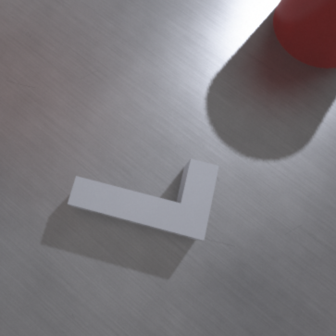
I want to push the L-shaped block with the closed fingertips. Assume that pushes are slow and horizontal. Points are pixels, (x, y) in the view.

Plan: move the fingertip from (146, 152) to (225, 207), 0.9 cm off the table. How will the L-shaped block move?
It slides, and turns clockwise by about 40° (seen from above).

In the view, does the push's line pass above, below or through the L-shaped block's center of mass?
Above it

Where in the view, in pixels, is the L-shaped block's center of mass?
(152, 203)

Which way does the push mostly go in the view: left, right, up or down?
right
